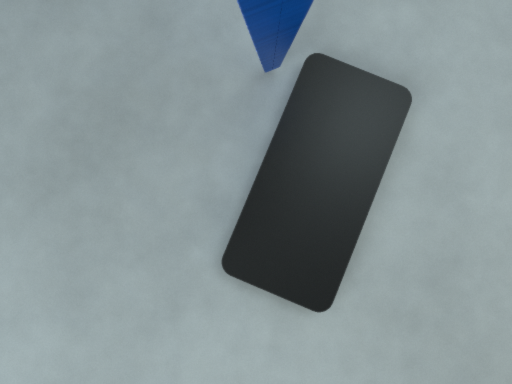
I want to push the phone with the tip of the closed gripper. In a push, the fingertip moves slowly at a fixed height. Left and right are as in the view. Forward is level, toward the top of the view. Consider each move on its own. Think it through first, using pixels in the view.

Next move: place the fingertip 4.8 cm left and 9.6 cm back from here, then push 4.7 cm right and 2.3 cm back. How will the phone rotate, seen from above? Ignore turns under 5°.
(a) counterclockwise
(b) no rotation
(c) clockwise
Center of mass: [316, 179]
Path: [195, 217] to [269, 254]
Looking along the push, its line passes 5.5 cm right of the center of mass.
Pushing on the right turns it counterclockwise.
Answer: a

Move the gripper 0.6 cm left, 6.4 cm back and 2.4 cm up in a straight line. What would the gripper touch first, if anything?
Path of the gripper's tip: [271, 67] to [263, 158]
Height above the table: 0.4 cm to 2.8 cm
Nothing is in the way.
Answer: Nothing
